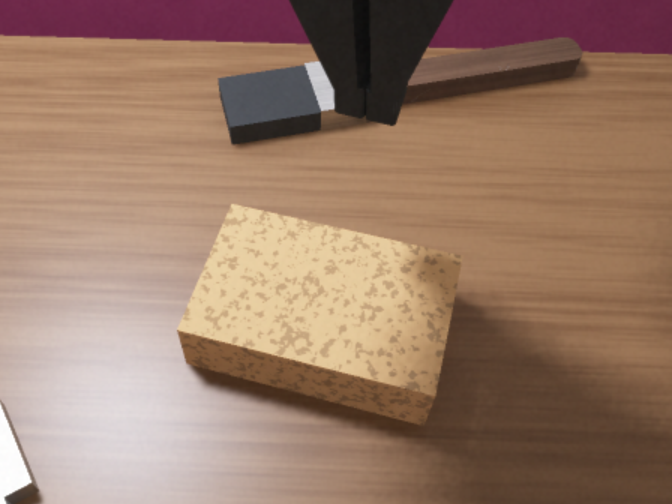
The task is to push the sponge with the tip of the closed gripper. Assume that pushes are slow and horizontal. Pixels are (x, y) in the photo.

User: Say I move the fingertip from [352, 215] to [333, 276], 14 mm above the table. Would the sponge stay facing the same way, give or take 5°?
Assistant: Yes
